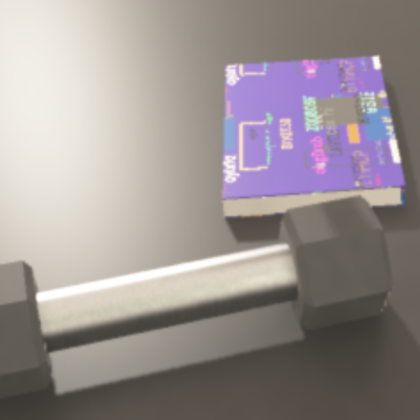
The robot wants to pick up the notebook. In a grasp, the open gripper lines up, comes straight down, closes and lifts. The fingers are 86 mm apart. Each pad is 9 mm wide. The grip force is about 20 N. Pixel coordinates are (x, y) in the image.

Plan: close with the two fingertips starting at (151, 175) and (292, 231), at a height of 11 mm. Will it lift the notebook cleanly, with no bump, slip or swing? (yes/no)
no
